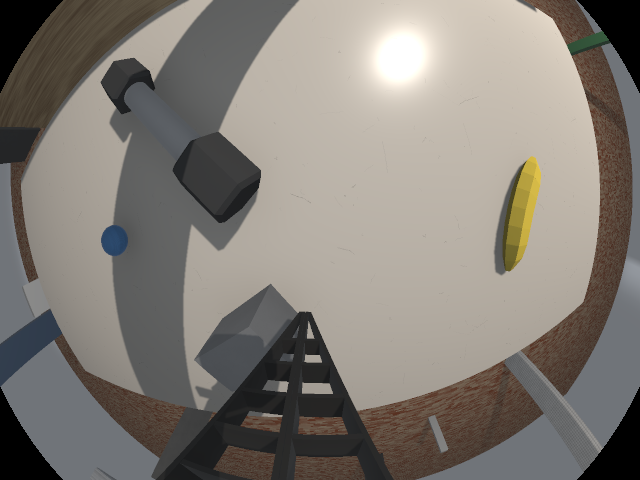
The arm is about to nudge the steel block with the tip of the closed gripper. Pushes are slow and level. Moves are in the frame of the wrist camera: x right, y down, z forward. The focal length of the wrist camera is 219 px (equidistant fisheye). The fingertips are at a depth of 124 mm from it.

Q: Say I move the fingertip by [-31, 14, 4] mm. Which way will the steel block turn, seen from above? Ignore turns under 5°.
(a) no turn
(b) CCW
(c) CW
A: b

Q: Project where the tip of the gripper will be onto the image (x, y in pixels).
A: [257, 331]

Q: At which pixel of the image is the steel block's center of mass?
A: [250, 338]

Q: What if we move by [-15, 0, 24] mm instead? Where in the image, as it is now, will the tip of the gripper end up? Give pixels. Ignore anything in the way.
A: [285, 303]
